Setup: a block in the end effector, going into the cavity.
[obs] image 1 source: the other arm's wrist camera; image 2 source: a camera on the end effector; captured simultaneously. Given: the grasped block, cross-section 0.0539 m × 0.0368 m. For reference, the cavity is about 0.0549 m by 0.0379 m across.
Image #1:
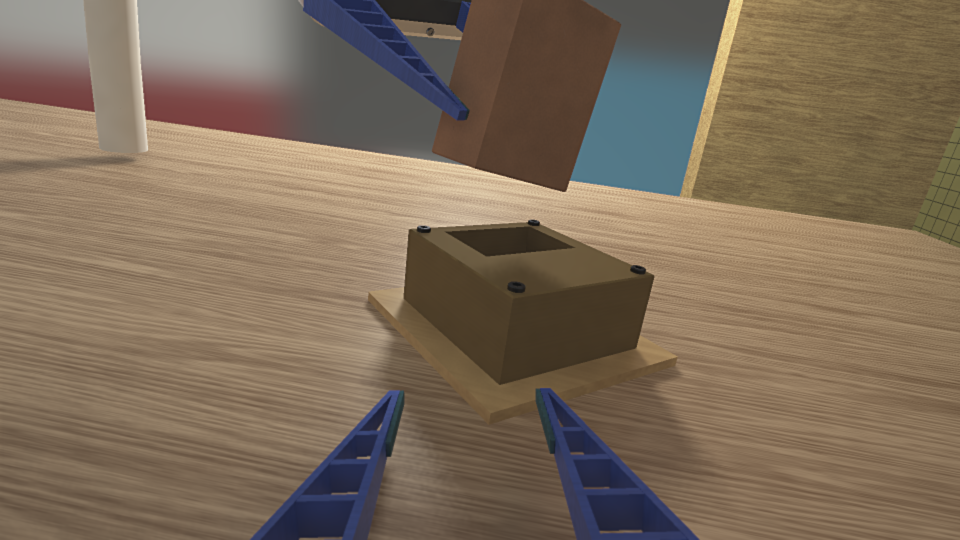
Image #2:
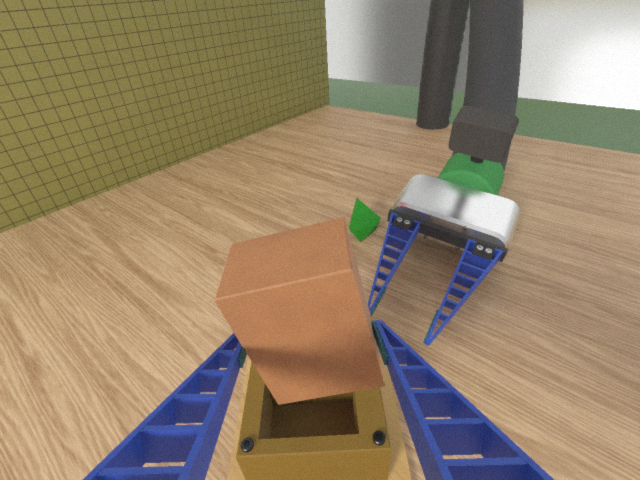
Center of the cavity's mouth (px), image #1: [510, 239]
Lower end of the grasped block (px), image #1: [499, 172]
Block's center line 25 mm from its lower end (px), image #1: [515, 119]
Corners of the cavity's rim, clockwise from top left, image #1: [444, 231], [529, 226], [575, 247], [486, 256]
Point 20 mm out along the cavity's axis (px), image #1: [516, 200]
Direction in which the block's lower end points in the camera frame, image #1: [-0.28, 0.93, 0.23]
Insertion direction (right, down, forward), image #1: [-0.12, 0.93, 0.34]
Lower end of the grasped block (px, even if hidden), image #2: [329, 364]
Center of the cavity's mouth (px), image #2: [308, 403]
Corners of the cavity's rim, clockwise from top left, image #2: [265, 377], [352, 372], [359, 434], [258, 439]
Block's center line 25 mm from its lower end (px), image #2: [316, 334]
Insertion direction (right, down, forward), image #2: [0.06, 0.81, 0.58]
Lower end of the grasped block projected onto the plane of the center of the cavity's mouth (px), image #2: [331, 399]
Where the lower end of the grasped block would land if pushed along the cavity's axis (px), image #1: [489, 242]
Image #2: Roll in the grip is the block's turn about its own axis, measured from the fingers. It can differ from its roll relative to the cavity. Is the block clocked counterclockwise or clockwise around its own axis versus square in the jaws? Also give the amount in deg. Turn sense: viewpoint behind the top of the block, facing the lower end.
0 deg
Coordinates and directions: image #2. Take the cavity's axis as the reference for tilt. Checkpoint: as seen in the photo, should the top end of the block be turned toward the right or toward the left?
right
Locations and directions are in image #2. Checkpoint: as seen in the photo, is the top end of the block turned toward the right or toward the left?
left
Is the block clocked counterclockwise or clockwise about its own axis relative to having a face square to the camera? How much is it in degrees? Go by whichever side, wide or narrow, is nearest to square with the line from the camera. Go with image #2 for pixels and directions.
17 deg clockwise
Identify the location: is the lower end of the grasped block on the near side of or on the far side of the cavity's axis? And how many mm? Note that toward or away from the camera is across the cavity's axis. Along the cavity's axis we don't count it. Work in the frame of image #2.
0.5 mm to the far side
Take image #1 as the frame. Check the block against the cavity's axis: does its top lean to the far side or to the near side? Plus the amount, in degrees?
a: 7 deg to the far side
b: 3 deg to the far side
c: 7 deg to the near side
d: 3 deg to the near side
a
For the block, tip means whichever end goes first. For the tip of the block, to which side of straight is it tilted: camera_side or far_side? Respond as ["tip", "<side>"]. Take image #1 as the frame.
["tip", "camera_side"]
